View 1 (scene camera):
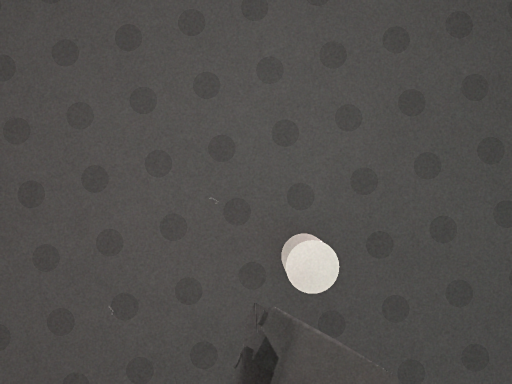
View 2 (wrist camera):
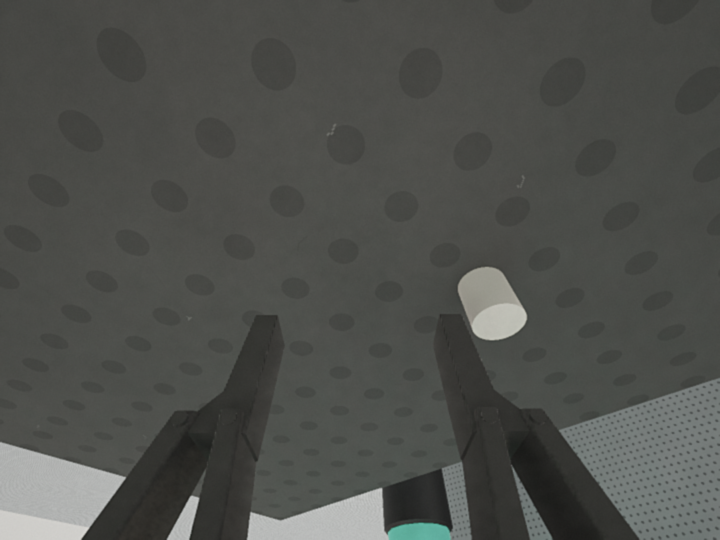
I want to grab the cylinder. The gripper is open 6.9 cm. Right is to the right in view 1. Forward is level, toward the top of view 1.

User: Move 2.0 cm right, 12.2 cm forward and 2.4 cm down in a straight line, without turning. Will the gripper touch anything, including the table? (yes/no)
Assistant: no
